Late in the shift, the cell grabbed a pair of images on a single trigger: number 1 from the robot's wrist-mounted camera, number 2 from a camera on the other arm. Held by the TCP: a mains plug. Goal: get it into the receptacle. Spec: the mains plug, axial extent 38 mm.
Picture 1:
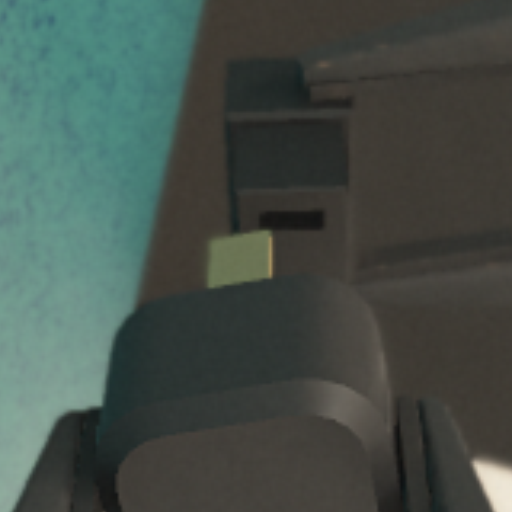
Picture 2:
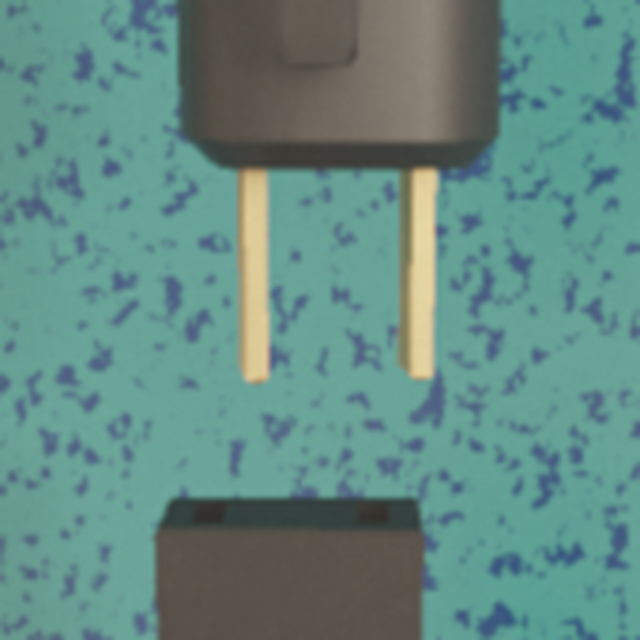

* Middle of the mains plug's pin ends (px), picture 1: (253, 291)
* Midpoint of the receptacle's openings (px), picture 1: (293, 271)
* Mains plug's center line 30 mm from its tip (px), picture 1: (251, 455)
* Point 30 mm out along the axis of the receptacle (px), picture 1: (298, 421)
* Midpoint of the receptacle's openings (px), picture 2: (291, 512)
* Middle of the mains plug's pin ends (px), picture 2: (333, 376)
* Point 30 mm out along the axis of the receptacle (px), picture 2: (288, 108)
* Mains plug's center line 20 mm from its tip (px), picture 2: (334, 108)
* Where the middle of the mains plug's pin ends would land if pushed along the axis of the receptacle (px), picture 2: (333, 500)
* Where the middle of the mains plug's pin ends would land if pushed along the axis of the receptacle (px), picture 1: (253, 247)
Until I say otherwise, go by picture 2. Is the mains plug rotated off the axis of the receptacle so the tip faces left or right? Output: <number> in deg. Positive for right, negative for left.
0
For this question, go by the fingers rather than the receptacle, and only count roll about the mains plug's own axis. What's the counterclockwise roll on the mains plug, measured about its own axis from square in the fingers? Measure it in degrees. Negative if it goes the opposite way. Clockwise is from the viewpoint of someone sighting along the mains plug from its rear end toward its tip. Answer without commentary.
+9
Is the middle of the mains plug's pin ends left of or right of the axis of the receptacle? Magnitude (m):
Right, 0.0033 m
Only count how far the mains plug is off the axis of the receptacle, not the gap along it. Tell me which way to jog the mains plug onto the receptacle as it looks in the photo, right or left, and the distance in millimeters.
Left, 3.3 millimeters
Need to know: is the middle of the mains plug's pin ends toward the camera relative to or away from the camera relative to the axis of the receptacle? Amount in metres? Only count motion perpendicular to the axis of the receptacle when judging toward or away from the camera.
Away, 0.0043 m
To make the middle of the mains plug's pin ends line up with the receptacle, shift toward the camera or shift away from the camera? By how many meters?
Toward, 0.0043 m
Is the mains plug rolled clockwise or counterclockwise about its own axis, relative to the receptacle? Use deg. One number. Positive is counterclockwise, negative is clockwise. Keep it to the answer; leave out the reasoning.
+9
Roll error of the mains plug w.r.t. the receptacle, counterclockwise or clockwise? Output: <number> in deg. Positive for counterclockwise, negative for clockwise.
+9
